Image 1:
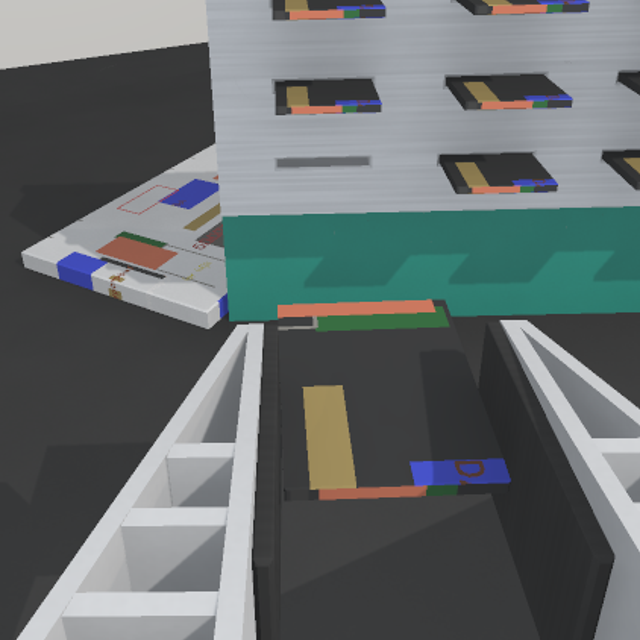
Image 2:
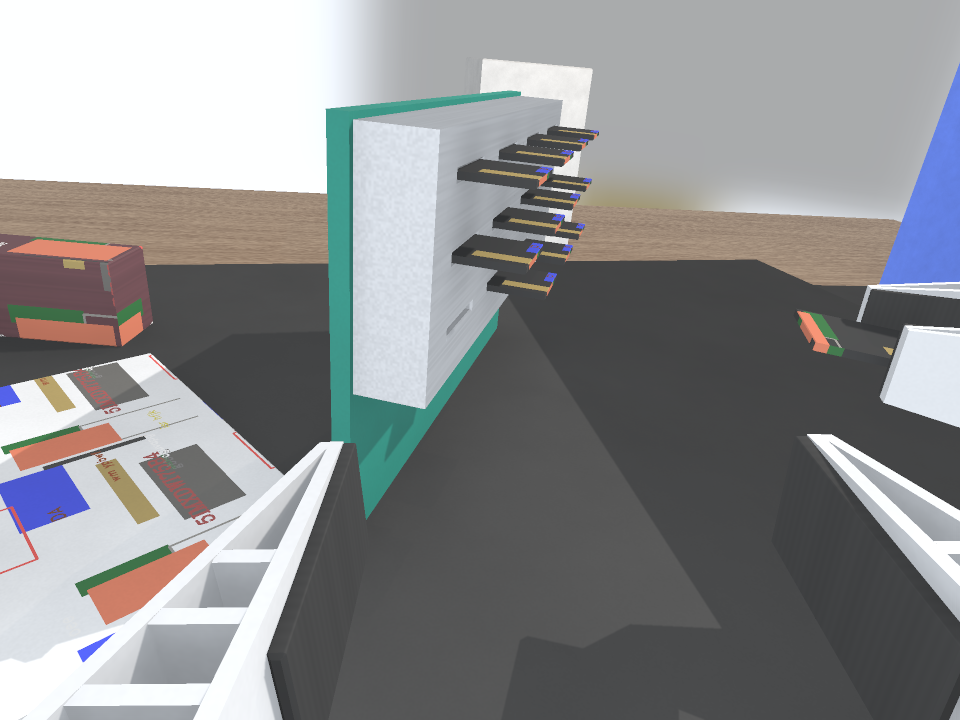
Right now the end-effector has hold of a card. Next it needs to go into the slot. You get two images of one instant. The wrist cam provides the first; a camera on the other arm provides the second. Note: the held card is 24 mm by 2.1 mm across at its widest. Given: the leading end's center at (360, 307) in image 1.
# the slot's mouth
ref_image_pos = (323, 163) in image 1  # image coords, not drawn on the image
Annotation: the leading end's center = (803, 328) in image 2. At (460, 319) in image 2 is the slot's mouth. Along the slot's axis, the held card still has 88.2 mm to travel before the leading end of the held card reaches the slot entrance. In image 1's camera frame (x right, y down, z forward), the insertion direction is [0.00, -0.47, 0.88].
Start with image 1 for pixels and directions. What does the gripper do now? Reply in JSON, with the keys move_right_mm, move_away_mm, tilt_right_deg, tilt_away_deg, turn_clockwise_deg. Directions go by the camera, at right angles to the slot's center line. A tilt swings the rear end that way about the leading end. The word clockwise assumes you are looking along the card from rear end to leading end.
{"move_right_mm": -2.5, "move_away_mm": 13.5, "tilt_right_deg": -1, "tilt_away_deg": -4, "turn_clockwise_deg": 0}

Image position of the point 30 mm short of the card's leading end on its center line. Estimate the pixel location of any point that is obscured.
(394, 476)

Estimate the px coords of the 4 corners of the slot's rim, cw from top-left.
(276, 159), (369, 157), (369, 166), (277, 168)

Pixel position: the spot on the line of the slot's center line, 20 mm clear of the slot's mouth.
(327, 195)

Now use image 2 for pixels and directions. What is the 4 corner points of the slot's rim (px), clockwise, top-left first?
(472, 301), (471, 309), (446, 338), (447, 330)

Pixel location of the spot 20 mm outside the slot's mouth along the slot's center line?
(528, 331)

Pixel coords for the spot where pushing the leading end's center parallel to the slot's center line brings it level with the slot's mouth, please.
(464, 272)

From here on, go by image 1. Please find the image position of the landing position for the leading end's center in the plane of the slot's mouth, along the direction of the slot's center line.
(324, 112)

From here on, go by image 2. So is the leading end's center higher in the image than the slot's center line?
yes

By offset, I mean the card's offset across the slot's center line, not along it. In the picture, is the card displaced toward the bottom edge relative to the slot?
No

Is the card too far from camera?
No

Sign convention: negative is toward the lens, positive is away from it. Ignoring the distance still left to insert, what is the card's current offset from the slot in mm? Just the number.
-4
